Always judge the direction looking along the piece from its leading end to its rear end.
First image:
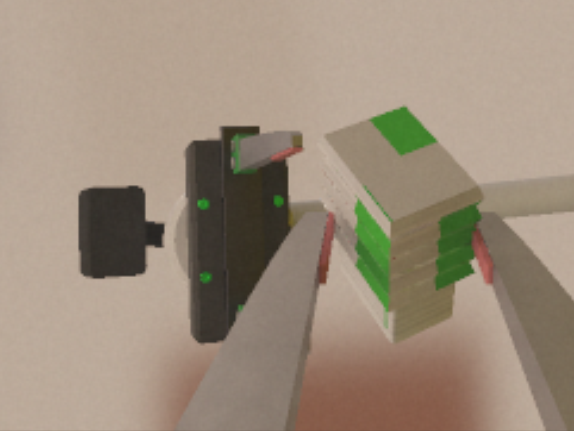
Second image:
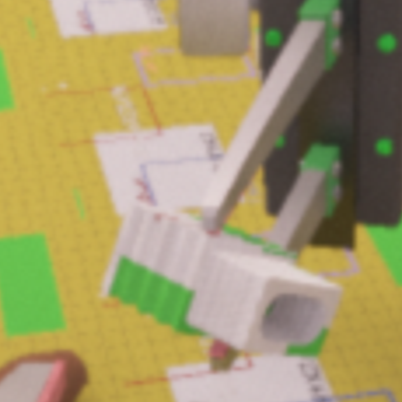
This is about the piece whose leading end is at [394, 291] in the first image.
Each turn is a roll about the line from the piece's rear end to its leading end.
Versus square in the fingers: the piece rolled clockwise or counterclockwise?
clockwise

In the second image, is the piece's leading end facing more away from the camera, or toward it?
toward

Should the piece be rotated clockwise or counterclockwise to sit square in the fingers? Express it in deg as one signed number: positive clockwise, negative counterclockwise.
-29

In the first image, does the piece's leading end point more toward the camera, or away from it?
away
